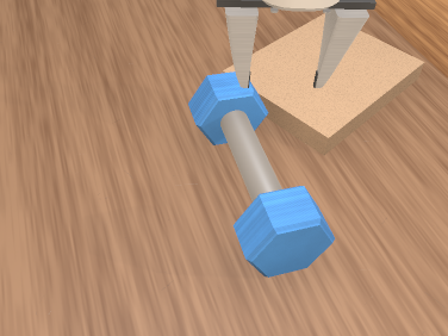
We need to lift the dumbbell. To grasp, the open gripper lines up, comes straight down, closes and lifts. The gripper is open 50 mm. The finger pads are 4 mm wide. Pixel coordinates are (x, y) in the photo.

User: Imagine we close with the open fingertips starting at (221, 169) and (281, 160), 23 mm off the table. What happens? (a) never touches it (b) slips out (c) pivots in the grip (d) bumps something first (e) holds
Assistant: e
